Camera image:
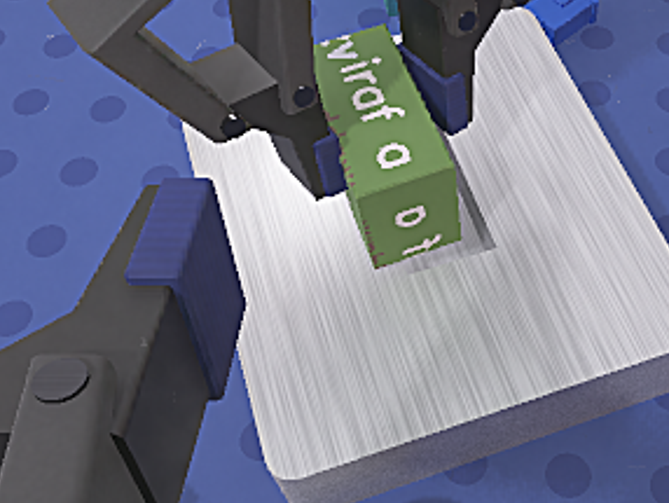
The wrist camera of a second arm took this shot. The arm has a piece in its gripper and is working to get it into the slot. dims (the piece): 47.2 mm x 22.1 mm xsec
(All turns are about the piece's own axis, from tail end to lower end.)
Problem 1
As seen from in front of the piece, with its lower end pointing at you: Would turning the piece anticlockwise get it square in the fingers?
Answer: No
